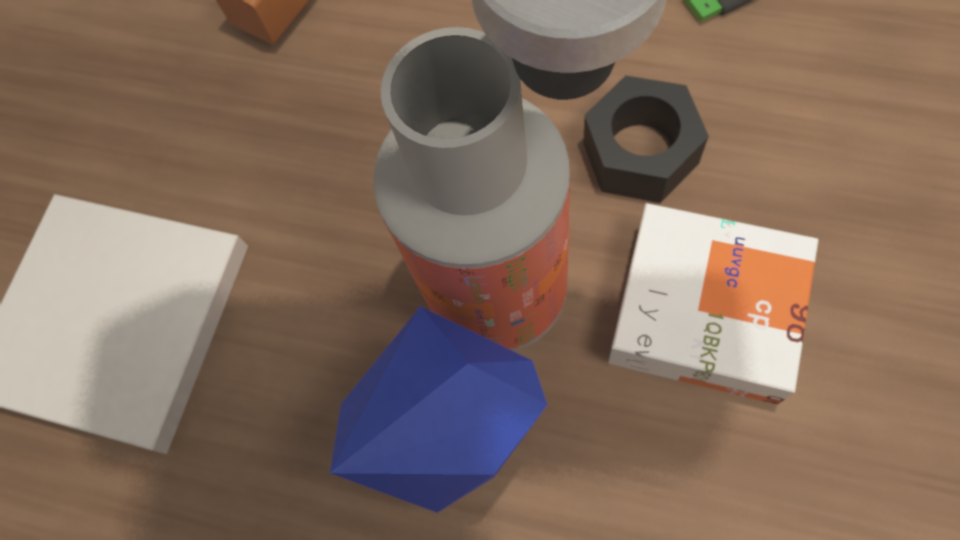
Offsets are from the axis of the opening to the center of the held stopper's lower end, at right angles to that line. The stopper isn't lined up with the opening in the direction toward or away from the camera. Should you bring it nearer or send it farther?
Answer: Nearer

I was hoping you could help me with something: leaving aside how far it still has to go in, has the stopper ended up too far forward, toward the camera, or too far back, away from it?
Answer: back

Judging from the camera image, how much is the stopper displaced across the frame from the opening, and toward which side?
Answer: 24.4 mm toward the right

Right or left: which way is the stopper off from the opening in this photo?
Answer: It's off to the right.

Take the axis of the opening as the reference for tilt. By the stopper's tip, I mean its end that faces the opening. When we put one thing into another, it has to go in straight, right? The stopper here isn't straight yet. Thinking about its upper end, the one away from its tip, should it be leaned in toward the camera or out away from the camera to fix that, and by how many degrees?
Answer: Out away from the camera, 4 degrees.

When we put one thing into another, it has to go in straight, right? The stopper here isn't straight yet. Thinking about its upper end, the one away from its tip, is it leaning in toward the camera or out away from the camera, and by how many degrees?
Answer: In toward the camera, 4 degrees.

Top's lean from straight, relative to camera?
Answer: 4° toward the camera.
